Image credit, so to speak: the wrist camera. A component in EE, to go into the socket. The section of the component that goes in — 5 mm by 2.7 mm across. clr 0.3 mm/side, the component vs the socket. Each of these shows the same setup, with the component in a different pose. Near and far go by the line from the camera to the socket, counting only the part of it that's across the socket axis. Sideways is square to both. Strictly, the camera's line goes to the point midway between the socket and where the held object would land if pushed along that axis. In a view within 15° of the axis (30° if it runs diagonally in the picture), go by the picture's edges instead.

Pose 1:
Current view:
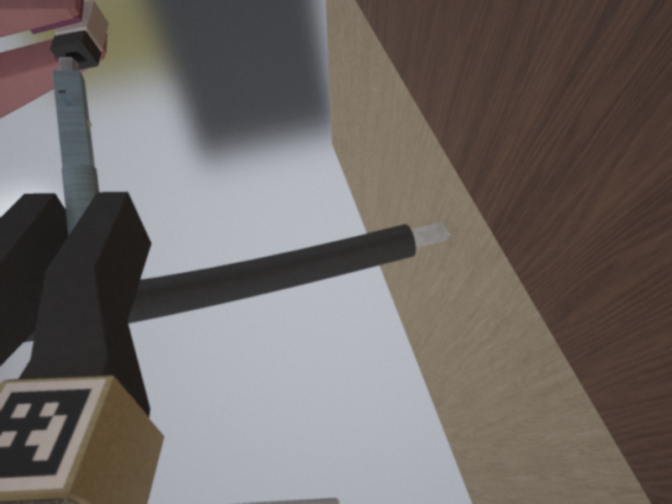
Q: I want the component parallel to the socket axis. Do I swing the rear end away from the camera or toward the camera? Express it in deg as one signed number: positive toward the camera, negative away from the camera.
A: 11.6
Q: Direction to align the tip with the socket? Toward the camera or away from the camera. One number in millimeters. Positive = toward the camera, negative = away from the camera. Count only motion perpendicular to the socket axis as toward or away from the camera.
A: -3
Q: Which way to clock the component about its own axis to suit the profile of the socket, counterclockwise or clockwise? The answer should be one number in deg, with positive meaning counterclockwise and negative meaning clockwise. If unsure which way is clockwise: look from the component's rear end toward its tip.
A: 21.4
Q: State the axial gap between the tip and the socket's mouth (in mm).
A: 6 mm

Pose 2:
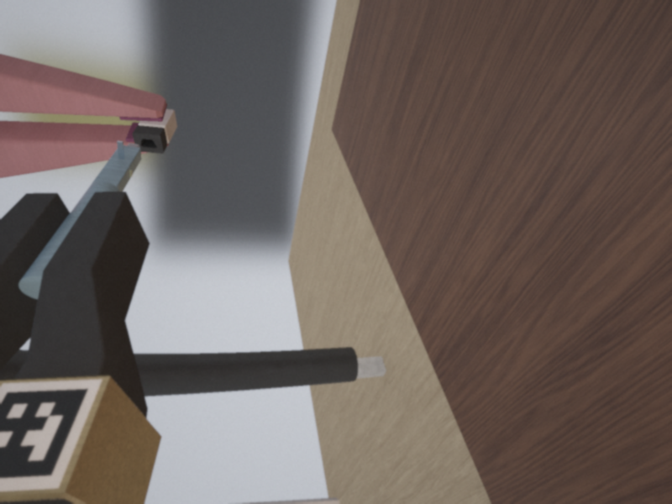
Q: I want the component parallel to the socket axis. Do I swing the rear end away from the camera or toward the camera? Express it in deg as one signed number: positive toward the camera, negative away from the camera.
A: -8.4
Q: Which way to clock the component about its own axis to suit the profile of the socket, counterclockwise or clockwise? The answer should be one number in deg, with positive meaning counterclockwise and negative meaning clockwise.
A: 7.8
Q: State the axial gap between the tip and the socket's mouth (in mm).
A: 6 mm

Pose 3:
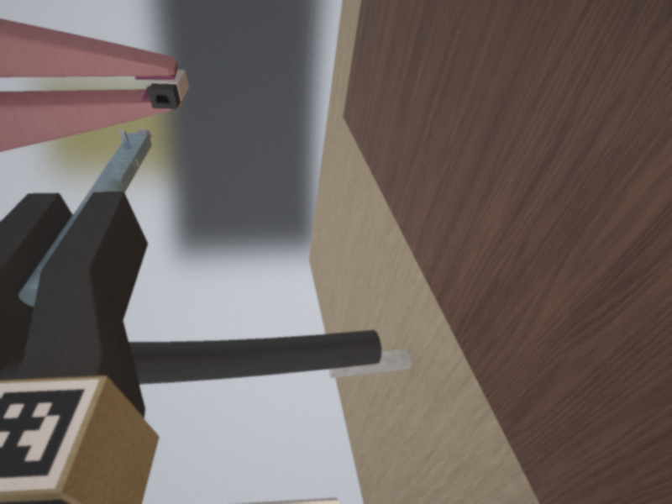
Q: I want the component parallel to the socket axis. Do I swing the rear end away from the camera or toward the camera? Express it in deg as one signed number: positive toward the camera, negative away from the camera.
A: 0.0
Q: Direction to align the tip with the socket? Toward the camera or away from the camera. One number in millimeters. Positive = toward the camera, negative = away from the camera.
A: 1
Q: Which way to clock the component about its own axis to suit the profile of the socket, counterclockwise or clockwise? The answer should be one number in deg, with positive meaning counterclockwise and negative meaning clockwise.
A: 0.9
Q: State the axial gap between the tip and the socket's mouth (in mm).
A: 26 mm

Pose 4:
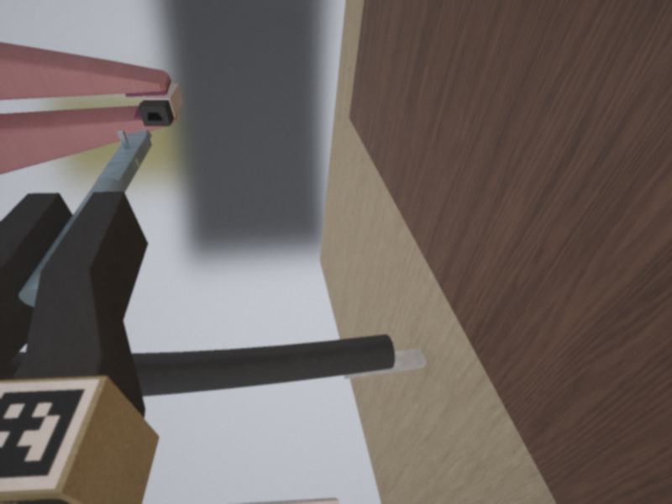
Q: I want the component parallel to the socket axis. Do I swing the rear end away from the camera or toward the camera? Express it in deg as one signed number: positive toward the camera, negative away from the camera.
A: 0.0
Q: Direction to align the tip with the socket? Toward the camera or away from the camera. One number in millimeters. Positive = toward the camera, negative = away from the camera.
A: 0
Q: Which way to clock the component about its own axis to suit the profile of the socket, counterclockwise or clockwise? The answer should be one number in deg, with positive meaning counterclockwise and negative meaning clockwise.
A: 0.0
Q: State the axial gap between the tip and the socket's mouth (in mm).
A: 13 mm
